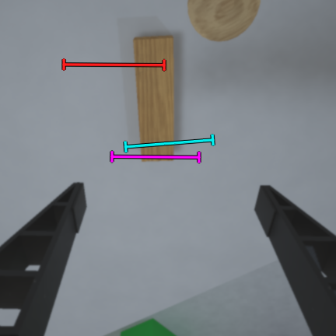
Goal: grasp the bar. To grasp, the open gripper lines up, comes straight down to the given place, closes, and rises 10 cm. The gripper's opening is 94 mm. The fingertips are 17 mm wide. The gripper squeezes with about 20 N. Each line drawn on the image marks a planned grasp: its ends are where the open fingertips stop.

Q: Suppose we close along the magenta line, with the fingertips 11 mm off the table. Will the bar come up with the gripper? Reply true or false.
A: true
